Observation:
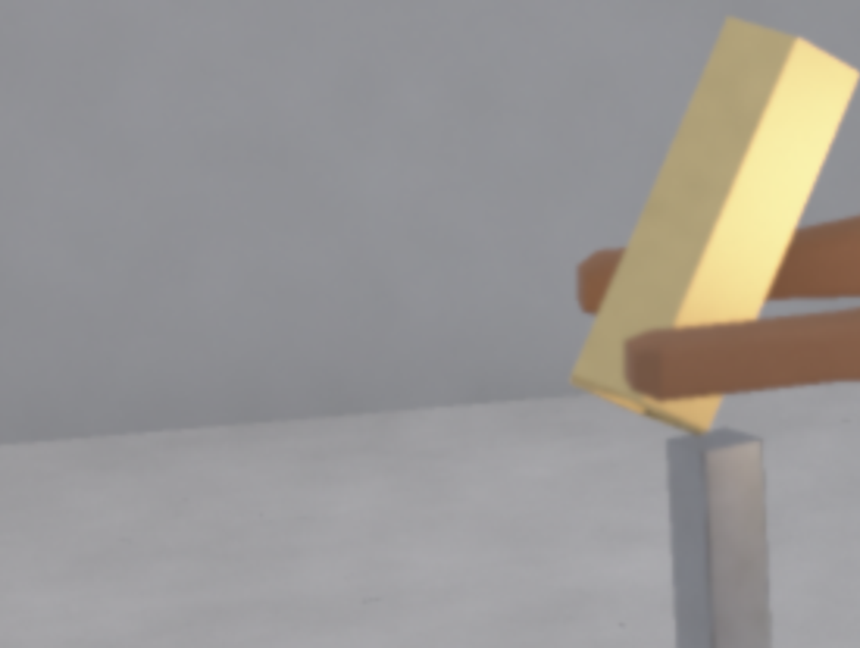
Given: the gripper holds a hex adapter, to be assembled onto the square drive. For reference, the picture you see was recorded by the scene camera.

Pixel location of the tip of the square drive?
(714, 439)
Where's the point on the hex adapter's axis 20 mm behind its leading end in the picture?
(727, 196)
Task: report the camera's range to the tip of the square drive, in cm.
26.3 cm
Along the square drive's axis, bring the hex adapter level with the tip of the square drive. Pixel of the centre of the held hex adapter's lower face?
(639, 455)
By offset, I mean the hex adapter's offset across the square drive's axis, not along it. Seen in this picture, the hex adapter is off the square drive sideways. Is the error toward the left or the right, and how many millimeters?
Toward the left, 6.5 mm
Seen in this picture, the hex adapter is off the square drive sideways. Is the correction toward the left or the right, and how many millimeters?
Toward the right, 6.5 mm
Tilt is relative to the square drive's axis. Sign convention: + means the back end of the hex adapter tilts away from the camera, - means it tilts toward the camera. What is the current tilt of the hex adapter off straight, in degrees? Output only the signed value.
+18
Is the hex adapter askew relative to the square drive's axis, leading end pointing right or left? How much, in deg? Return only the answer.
26° left
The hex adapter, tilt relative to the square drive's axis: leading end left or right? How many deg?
26° left
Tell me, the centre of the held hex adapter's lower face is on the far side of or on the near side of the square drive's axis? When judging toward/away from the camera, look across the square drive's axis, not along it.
near side
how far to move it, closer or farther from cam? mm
farther, 3.8 mm
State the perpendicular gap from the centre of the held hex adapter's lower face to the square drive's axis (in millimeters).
7.5
